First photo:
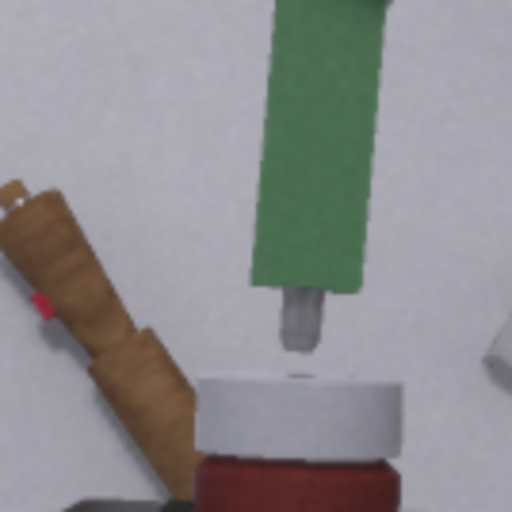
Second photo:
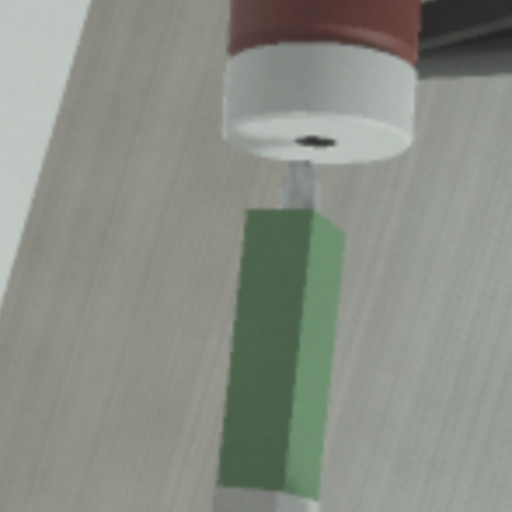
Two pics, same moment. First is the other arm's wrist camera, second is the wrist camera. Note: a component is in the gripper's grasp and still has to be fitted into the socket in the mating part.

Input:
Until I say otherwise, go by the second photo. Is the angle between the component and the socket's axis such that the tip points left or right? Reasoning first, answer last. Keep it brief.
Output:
Tip at (303, 163)
30 mm back along its center line: (268, 488)
If it were straight, that would be at (281, 489)
The difference has a component of 12.8 px left
At about 11.05 px/mm, that's 12.8 / 11.05 = 1.2 mm
Its back end leans asin(1.2 / 30) = 2° that way, so its tip points right
=> right
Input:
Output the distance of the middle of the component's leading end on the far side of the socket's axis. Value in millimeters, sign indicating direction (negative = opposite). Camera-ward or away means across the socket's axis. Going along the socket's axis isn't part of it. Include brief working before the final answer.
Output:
The second photo: tip at (303, 163), socket at (315, 142)
The first photo: tip at (298, 352), socket at (300, 375)
Let g be the gap along the axis, d the offset away from the second photo's camera, and s the offset to the right in the second photo
s ≈ -1.0 mm
In the second photo it looks 2.0 mm out along the axis: 0.97 g + 0.24 d = 2.0
In the first photo it looks -0.2 mm across the axis (right is positive): -0.96 d - 0.28 s = -0.2
Solving: g = 1.9 mm, d = 0.5 mm
=> 0.5
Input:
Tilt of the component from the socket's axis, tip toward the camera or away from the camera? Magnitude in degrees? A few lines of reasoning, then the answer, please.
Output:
If it were straight, the component would be seen about 77° from end-on
It's seen about 74° from end-on
Its back end leans 77 - 74 = 3° toward the camera, so its tip points away from the camera
=> away, 3 degrees
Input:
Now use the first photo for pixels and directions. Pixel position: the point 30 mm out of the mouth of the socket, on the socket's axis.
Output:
(311, 19)
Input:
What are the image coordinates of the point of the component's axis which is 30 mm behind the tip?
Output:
(329, 1)
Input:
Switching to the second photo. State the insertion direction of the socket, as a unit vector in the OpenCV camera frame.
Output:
[0.07, -1.00, 0.03]
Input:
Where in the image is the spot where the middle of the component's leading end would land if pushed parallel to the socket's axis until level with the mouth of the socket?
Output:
(304, 142)
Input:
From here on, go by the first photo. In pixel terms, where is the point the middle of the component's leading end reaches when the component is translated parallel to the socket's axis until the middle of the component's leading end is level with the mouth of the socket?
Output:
(297, 374)
